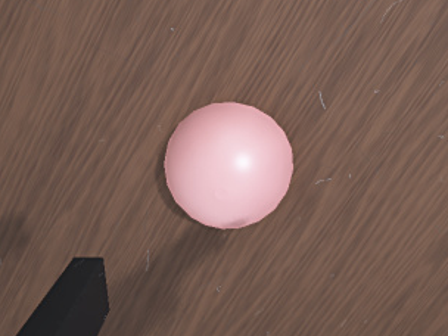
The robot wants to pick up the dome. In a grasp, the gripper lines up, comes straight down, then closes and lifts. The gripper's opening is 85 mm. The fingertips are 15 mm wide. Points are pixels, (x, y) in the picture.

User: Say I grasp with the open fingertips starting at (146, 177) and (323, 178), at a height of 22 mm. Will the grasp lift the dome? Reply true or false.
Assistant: false
